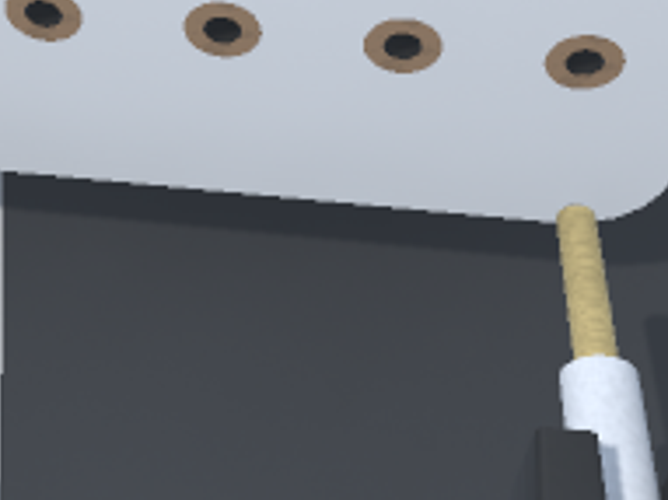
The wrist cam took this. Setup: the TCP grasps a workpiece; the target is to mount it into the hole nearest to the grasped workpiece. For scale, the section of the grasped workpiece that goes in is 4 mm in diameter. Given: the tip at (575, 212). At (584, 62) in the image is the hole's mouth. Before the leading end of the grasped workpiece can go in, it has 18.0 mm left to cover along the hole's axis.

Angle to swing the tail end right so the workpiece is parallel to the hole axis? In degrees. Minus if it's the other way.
0

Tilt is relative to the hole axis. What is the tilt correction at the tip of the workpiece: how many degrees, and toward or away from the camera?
2° toward the camera

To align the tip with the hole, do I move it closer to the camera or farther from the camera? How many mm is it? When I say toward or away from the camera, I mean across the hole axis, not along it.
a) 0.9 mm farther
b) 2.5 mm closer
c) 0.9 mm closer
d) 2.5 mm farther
b

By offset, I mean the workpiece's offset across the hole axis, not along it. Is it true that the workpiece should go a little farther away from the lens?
No
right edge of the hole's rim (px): (604, 60)
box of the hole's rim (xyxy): [564, 49, 604, 75]
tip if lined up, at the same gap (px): (607, 194)
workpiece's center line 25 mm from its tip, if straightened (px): (610, 459)
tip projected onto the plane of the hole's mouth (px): (556, 80)
